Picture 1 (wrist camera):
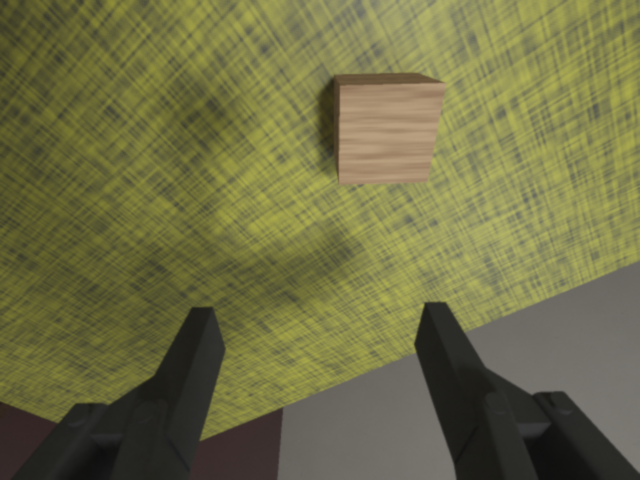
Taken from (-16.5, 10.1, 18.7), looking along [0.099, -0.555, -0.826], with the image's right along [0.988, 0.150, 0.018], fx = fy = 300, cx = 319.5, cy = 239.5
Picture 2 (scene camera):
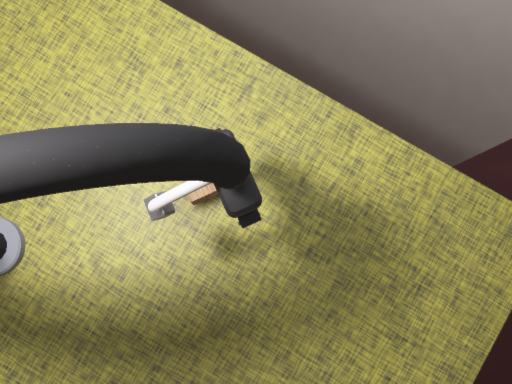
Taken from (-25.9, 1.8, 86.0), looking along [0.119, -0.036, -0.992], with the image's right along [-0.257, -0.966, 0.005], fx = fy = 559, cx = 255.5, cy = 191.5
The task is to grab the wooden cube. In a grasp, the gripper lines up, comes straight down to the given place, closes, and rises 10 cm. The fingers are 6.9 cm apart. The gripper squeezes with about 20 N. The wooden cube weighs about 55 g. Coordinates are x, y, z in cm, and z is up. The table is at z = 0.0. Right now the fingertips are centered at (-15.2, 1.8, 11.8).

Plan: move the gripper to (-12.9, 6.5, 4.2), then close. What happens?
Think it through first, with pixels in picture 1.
Open fingertips: (306, 138) and (451, 136)
Their height above the table: 4.2 cm
Way in: clear.
The fingers overlap it by 0.3 cm from their tips.
Width at the pads: 4.4 cm
Once gripped, the pads press on it head-on.
Weight: about 55 g
Center of mass: (379, 126), 0.1 cm horizontally from the middle of where it's gripped
The pads can hold that.
Answer: It's held firmly, and lifts cleanly.
